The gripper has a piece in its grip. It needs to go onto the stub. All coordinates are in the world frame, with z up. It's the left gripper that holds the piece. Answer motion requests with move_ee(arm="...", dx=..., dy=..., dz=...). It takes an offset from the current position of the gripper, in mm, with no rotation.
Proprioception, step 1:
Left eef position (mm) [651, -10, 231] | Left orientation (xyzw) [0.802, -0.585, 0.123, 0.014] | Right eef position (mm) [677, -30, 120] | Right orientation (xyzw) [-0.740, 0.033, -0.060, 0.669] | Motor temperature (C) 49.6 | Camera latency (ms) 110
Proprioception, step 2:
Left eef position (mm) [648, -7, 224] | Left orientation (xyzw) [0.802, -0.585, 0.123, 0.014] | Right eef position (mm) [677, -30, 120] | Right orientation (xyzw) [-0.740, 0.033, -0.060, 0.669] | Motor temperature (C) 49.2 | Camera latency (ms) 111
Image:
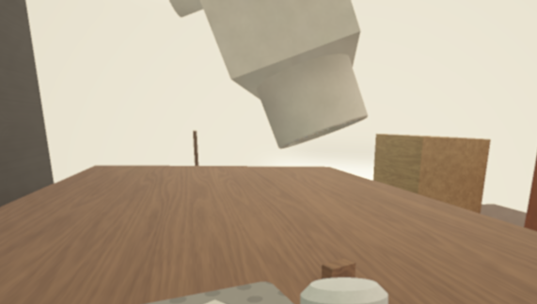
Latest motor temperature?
49.2 C
